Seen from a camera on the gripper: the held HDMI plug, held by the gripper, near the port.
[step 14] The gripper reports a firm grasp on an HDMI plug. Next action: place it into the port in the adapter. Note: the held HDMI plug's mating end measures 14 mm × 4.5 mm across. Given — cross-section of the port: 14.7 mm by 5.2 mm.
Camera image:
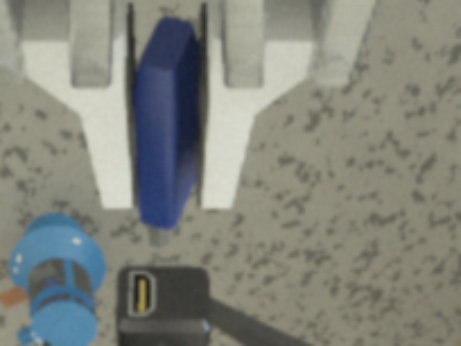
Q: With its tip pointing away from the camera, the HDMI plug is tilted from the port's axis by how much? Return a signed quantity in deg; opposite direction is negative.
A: 11
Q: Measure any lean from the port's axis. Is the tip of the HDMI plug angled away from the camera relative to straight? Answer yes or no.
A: yes
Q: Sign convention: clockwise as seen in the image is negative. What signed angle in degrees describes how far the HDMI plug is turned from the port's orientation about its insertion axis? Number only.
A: -20
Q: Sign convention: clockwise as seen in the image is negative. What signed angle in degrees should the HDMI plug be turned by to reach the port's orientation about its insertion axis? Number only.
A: 20
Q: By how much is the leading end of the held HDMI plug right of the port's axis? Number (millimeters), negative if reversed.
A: 6.5
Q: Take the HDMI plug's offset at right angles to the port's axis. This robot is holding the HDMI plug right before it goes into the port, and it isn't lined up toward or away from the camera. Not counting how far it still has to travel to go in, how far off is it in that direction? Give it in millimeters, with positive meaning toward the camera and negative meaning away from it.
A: -4.6 mm
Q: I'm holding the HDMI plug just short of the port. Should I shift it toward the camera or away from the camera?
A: I should shift it toward the camera.
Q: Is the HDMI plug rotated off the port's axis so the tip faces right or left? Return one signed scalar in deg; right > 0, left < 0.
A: 1
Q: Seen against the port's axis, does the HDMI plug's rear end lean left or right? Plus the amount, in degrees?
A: left, 1°
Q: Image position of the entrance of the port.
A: [142, 293]
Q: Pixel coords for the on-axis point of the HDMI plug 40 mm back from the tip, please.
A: [167, 81]
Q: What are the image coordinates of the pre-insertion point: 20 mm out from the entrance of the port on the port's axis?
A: [140, 232]
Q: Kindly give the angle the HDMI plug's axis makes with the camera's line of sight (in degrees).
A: 40°
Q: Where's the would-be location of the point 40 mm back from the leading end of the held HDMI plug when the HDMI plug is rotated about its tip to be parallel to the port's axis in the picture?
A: [170, 55]
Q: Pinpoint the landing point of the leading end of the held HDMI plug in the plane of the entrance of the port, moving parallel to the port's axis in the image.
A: [166, 281]
